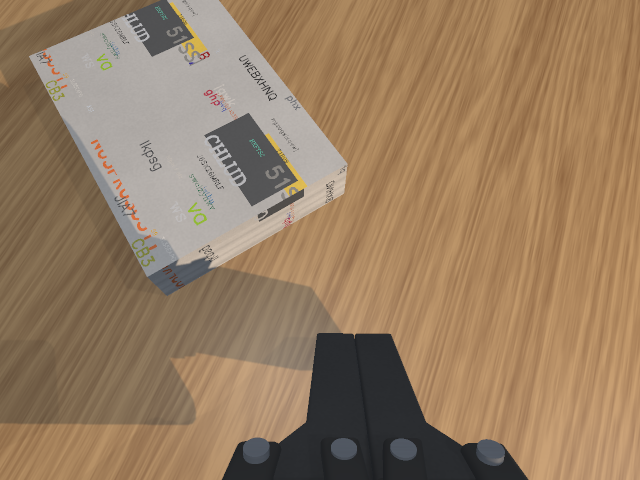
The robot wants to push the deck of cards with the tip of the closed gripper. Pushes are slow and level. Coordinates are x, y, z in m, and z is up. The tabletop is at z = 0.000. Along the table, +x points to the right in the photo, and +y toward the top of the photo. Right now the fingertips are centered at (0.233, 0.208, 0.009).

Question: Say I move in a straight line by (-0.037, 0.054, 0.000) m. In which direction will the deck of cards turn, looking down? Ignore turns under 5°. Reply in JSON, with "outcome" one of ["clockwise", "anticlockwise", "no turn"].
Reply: {"outcome": "no turn"}

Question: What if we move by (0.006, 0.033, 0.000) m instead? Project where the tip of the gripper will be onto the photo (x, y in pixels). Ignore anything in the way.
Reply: (369, 246)

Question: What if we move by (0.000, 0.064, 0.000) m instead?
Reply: (347, 156)
